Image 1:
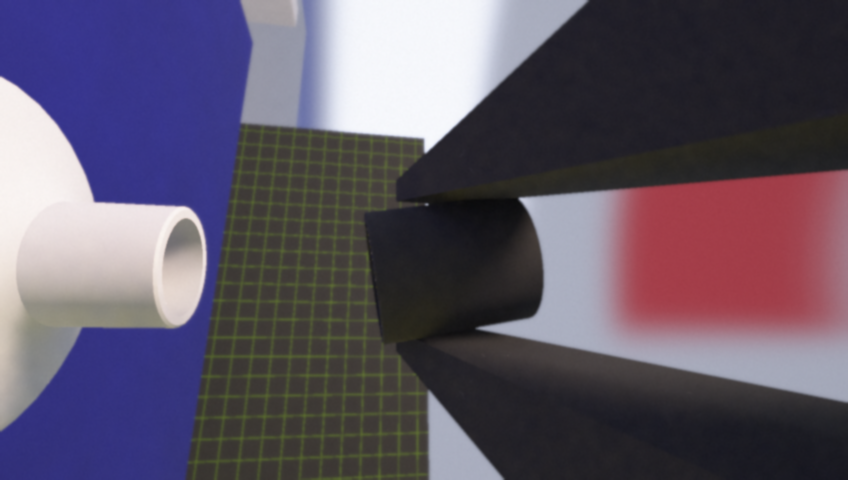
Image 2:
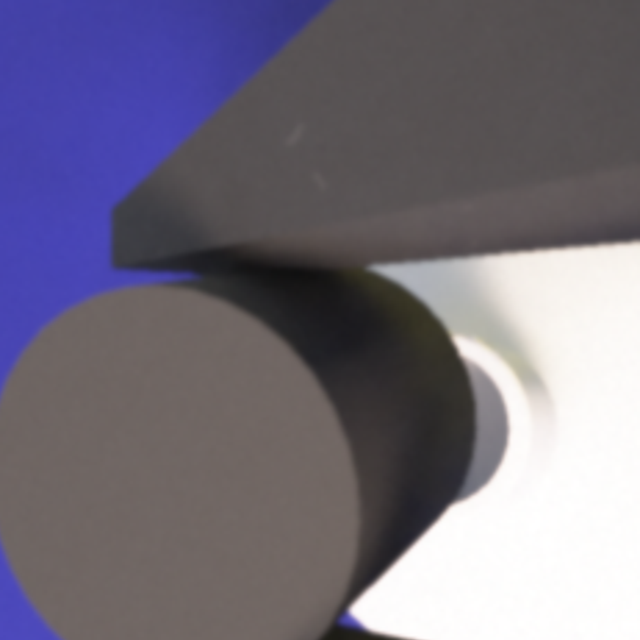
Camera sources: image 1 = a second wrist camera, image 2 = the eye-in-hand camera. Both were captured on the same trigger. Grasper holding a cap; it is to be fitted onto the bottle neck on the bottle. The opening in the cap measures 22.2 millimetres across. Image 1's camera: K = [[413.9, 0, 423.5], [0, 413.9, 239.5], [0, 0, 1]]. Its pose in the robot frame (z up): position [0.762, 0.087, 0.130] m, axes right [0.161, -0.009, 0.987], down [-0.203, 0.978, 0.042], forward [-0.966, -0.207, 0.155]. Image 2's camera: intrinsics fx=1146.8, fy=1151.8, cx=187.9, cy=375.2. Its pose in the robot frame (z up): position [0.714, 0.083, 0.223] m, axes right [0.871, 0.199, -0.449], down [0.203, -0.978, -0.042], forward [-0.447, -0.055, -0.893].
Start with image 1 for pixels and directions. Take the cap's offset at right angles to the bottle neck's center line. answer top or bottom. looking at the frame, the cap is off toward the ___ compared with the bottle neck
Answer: bottom
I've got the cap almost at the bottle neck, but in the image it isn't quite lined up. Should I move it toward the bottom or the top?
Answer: top
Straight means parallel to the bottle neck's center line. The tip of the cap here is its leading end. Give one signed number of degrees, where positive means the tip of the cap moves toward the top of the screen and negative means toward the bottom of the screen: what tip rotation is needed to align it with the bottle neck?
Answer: 10
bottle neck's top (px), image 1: [184, 266]
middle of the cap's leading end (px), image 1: [373, 278]
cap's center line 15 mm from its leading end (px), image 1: [448, 266]
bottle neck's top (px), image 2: [428, 427]
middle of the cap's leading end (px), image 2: [324, 414]
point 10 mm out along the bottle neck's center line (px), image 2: [402, 427]
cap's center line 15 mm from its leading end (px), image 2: [251, 450]
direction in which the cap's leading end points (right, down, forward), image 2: [0.45, -0.14, 0.88]
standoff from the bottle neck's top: 33.6 mm
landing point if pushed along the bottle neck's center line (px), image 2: [430, 418]
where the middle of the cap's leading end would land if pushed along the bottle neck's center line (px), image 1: [184, 272]
